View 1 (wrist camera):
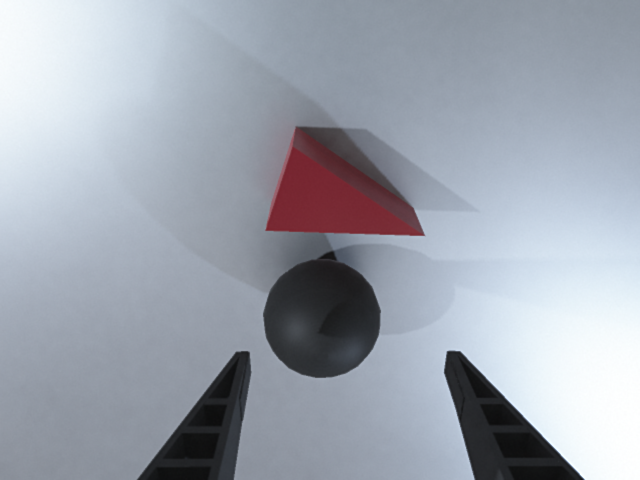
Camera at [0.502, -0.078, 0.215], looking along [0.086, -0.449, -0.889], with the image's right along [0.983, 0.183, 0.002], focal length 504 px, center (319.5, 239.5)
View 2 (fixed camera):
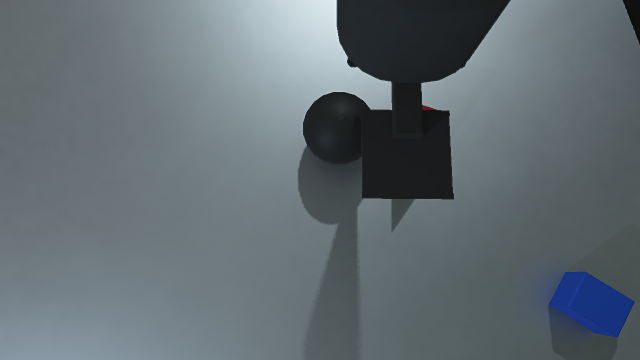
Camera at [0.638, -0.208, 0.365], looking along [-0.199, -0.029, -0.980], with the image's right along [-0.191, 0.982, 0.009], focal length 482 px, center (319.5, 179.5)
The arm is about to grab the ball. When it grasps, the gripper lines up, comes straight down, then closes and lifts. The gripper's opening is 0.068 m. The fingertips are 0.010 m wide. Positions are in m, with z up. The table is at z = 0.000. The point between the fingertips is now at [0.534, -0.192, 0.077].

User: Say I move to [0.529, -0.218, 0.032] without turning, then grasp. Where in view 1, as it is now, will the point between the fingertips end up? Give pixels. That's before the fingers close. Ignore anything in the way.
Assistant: [320, 335]

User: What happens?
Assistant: It's held firmly, and lifts cleanly.
